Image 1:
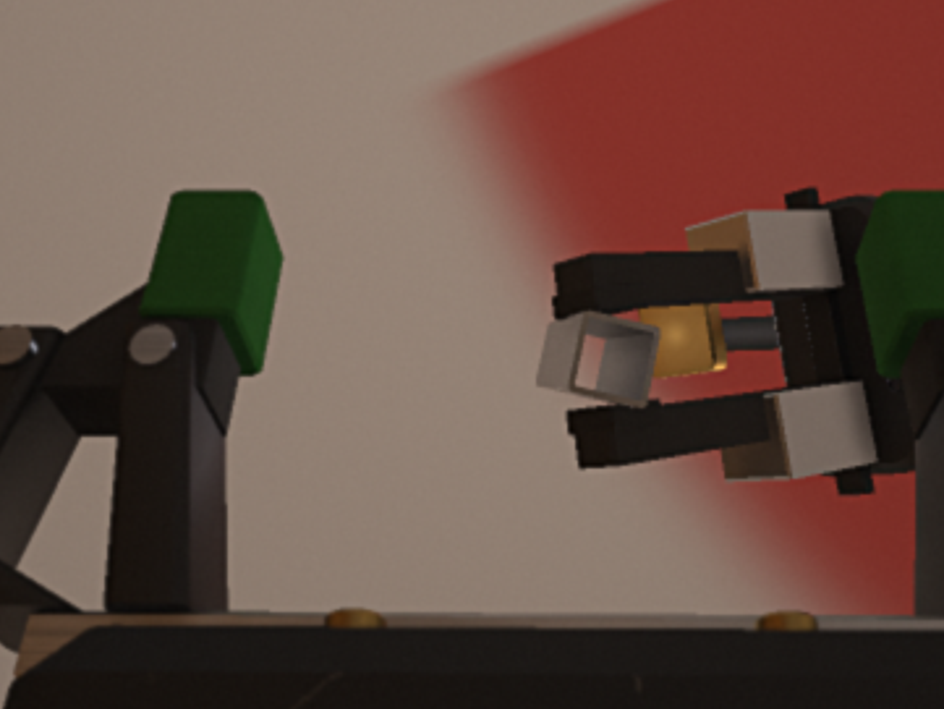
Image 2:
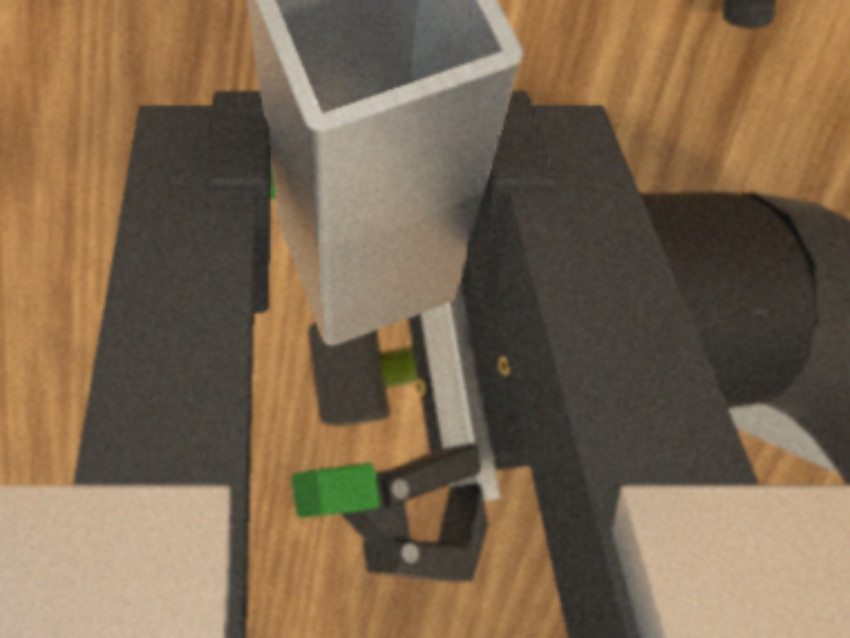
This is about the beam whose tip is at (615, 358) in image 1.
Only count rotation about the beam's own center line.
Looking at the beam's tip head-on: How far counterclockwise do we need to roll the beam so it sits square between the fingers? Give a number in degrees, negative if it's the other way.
20
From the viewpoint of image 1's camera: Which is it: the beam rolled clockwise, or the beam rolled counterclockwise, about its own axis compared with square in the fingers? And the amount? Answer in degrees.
20 degrees clockwise
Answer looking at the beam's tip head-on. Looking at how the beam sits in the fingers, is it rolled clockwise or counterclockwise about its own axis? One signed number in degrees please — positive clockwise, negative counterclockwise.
20
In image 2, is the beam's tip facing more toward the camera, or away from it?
away
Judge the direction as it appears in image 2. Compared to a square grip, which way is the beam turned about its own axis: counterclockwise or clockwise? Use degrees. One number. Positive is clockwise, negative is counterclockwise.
-20
